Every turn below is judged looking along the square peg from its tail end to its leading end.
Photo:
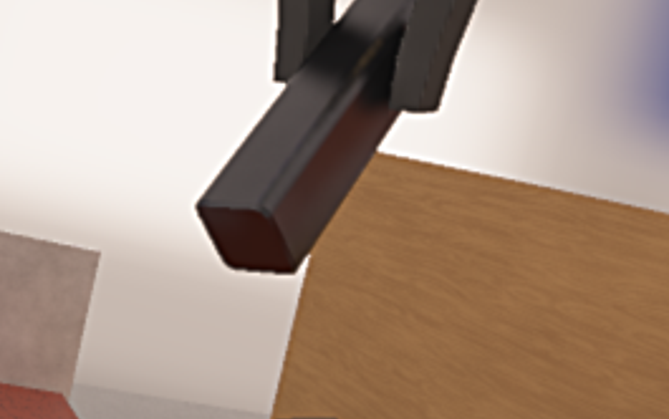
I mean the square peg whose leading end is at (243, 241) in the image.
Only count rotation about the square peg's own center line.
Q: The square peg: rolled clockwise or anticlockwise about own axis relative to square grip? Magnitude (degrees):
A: clockwise, 15°
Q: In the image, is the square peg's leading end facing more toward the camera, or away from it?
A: toward
